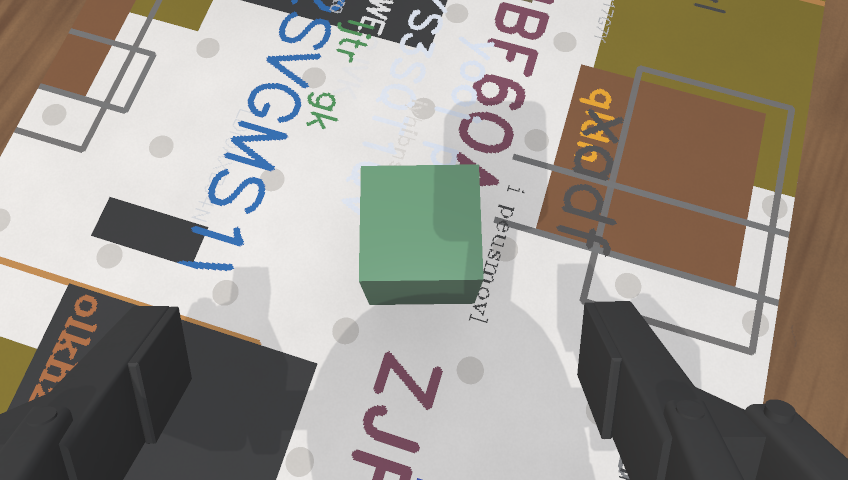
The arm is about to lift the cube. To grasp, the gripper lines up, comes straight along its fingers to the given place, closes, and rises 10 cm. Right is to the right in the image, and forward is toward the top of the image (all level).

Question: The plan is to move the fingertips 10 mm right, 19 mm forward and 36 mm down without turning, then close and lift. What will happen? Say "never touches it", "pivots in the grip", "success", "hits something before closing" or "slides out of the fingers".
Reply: success

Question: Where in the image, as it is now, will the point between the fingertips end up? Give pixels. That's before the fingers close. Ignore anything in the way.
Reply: (424, 293)

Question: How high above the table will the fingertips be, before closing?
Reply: 18 mm

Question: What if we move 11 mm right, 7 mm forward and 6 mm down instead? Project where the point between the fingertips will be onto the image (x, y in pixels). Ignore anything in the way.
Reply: (430, 318)

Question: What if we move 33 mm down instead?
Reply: (390, 356)
